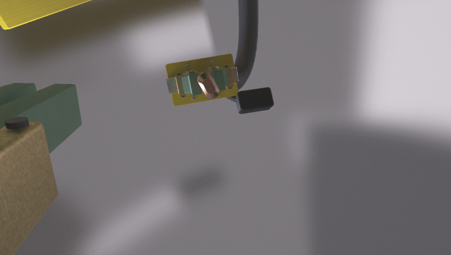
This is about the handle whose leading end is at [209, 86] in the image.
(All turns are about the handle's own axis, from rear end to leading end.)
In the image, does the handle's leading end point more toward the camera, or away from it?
toward
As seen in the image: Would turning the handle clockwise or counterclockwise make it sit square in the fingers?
clockwise
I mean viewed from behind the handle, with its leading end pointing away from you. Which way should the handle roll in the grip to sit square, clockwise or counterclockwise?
counterclockwise
